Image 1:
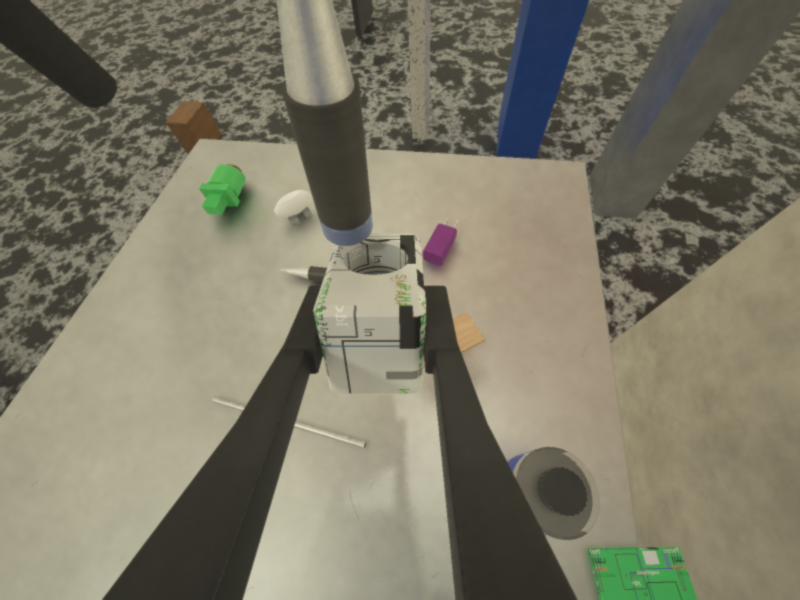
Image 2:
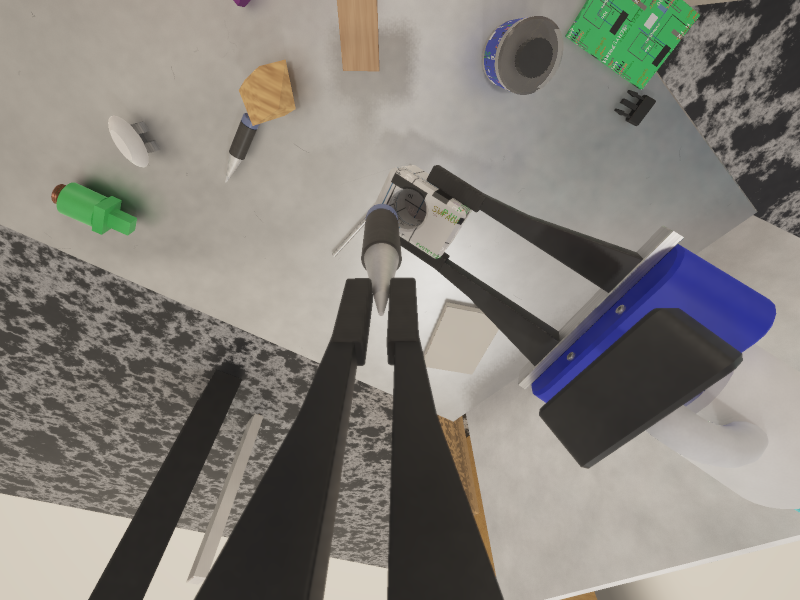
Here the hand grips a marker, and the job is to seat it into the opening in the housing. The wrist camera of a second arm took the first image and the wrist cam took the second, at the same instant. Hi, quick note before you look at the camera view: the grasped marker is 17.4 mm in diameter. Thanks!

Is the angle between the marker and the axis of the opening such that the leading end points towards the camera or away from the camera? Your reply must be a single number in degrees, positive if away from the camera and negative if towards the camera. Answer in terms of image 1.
23
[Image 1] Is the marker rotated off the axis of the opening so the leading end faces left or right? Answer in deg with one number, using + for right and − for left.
2
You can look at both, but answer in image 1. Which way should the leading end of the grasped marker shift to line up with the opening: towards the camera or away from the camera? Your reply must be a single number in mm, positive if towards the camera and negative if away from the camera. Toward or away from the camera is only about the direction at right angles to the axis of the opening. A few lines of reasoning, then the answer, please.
Image 1: leading end at [348, 227], opening at [375, 255]
Image 2: leading end at [381, 218], opening at [406, 209]
Let g be the gap along the axis, d the offset away from image 1's camera, and s the offset to the right in image 1
s ≈ -8.6 mm
In image 1 it looks 9.8 mm out along the axis: 0.87 g + 0.5 d + 0.02 s = 9.8
In image 2 it looks -1.9 mm across the axis (down is positive): -0.75 d - 0.66 s = -1.9
Solving: g = 5.7 mm, d = 10.1 mm
Final answer: 10.1
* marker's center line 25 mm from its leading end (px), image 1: [336, 168]
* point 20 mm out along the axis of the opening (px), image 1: [372, 197]
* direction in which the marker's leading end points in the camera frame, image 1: [-0.01, 0.49, 0.87]
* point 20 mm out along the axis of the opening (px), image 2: [394, 216]
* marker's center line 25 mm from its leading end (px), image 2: [381, 237]
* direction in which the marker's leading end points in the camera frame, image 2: [-0.05, -0.56, 0.83]
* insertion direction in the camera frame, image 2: [0.31, -0.39, 0.87]
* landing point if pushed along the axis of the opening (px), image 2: [385, 217]
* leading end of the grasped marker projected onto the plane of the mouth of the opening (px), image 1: [349, 242]
